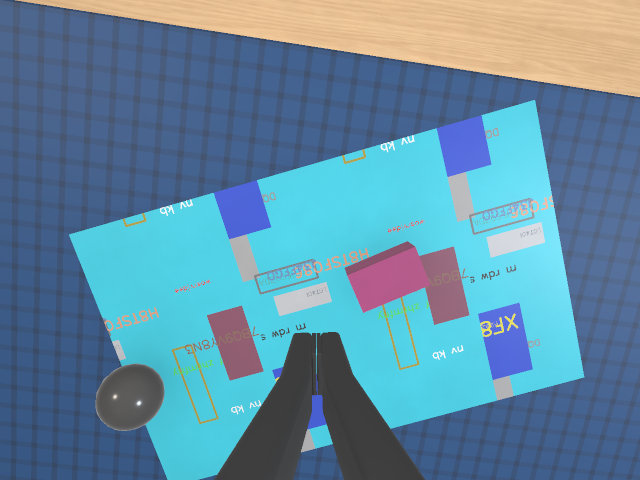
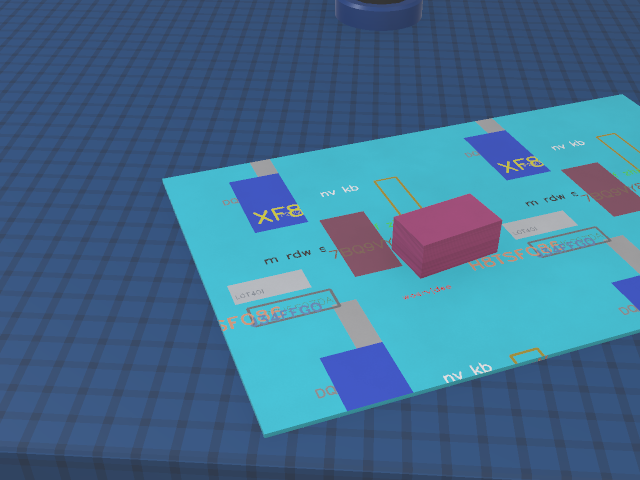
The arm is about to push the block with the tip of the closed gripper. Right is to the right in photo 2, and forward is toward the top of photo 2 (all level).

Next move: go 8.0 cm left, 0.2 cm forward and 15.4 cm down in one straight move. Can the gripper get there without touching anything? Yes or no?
Yes
